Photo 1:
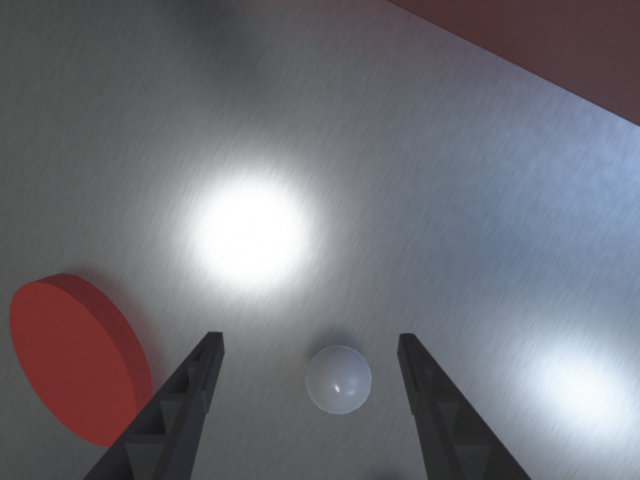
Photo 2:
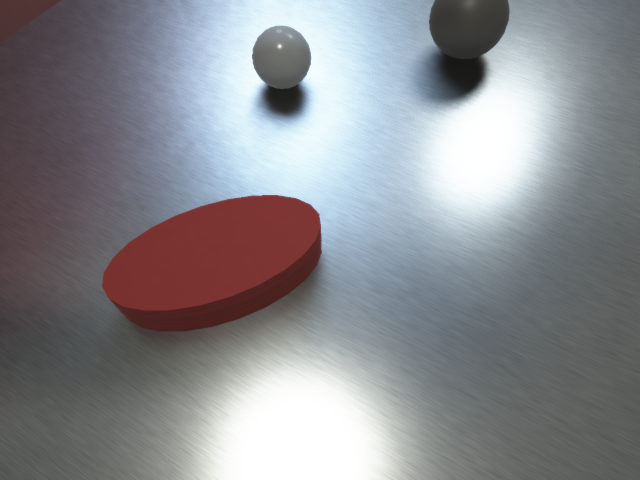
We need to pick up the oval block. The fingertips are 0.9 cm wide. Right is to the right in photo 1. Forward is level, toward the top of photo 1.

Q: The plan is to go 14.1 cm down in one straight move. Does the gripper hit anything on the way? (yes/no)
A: no
